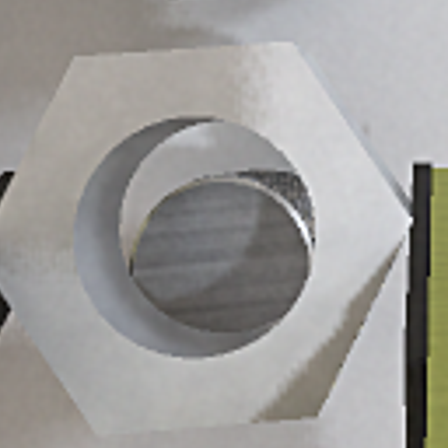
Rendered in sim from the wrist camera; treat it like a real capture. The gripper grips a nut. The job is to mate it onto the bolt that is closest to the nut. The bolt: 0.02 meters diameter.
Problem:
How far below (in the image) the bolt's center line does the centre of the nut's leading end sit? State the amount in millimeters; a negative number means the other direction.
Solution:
-5.0
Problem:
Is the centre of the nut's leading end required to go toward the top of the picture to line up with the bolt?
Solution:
No
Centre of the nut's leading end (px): (226, 226)
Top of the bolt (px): (222, 269)
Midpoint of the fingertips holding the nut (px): (222, 214)
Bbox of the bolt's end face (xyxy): [133, 181, 310, 357]
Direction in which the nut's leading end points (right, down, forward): [-0.04, 0.05, 1.00]
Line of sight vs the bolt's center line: 10°
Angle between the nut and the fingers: 24°
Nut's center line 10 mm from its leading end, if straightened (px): (208, 232)
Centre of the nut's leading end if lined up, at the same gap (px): (205, 278)
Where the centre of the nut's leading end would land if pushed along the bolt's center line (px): (241, 221)
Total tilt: 0°
